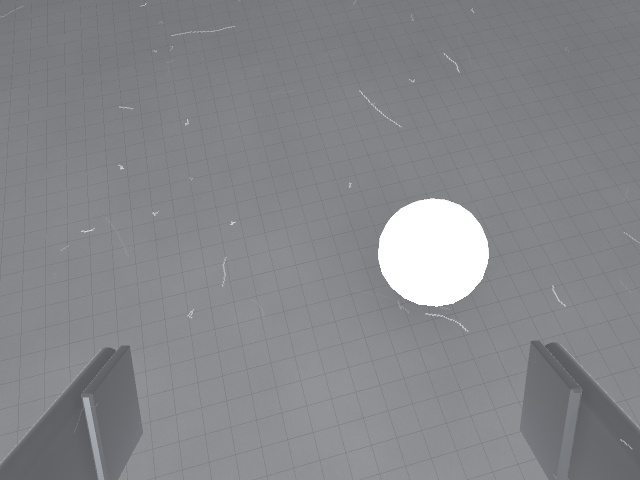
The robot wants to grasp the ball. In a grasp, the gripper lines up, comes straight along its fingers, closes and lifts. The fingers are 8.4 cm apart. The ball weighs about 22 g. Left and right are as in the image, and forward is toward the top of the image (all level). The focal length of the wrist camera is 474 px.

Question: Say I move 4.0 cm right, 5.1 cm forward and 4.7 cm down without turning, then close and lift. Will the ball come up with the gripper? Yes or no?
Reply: No

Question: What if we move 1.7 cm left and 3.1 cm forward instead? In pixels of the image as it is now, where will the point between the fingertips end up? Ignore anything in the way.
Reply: [260, 260]

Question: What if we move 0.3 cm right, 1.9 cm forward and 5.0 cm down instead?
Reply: [339, 356]

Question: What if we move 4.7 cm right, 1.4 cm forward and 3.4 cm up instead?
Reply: [610, 261]
